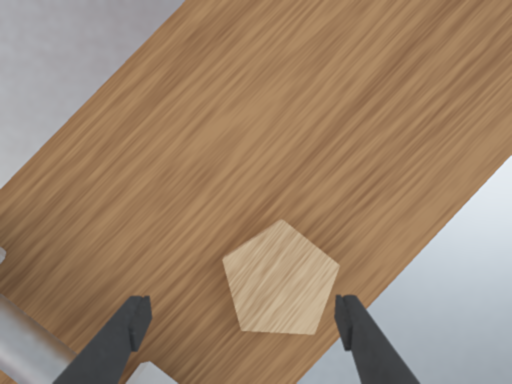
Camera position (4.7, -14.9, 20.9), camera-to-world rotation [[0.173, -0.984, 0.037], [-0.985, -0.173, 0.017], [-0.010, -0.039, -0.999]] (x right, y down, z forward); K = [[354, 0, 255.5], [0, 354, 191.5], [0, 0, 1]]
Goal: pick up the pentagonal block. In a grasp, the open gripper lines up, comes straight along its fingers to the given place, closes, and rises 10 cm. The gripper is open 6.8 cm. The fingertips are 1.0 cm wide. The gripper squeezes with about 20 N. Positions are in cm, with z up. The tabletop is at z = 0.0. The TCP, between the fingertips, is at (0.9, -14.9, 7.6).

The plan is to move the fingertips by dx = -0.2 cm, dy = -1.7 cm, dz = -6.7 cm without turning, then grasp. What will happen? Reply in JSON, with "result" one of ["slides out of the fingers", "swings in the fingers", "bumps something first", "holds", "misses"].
{"result": "holds"}

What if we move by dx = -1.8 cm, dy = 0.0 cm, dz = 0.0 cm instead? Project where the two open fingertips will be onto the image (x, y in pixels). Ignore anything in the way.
(142, 355) and (326, 355)
